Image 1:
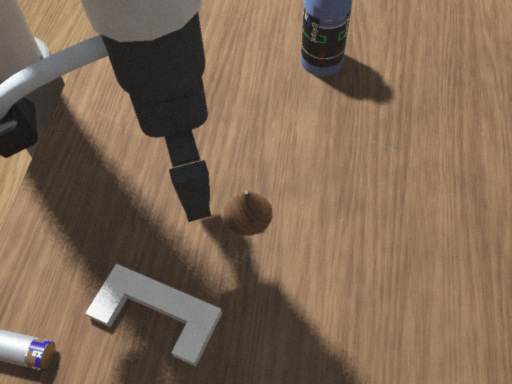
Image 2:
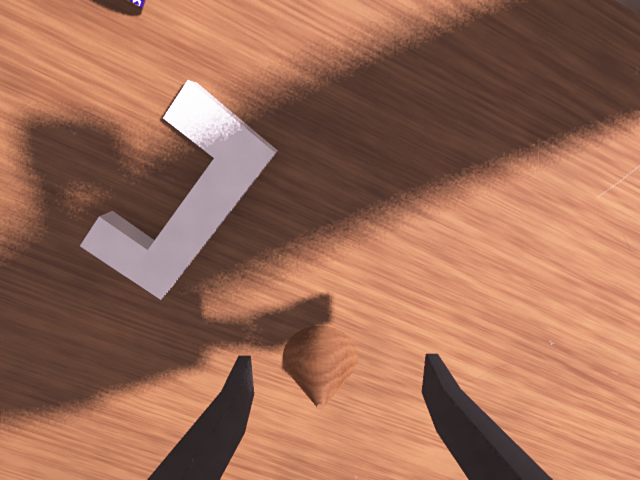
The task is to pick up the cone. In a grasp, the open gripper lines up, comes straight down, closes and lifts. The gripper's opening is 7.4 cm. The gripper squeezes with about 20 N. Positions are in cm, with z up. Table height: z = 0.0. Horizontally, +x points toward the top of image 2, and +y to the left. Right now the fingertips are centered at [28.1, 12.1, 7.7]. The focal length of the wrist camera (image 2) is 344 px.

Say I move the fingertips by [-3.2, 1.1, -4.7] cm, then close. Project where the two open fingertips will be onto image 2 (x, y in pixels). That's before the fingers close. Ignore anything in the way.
[251, 363] and [376, 362]

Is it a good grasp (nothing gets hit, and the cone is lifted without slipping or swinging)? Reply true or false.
false

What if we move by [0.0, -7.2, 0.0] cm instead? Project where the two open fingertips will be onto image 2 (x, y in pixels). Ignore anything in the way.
[418, 375] and [589, 373]

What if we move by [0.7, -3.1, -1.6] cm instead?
[322, 339] and [480, 338]

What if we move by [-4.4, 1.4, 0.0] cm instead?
[229, 450] and [384, 449]

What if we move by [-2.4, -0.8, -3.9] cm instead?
[281, 362] and [413, 361]
